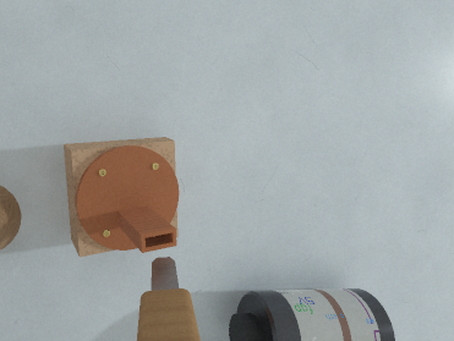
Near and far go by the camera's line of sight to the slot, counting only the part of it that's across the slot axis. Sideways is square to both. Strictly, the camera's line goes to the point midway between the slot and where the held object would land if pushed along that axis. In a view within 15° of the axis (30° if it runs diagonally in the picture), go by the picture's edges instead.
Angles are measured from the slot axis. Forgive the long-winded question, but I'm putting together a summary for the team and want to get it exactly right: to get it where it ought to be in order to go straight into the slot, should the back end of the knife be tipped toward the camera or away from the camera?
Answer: Away

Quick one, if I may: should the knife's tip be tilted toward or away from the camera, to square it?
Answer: Toward

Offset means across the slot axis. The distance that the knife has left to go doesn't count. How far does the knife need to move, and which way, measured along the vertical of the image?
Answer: 5.0 mm toward the top

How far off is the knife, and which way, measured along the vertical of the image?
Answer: 5.0 mm toward the bottom

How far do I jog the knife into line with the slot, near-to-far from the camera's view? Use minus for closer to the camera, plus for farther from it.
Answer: -7.8 mm

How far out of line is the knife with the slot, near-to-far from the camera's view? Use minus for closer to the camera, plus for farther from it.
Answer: +7.8 mm

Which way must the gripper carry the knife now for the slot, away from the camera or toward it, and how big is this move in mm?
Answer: Toward the camera, 7.8 mm.
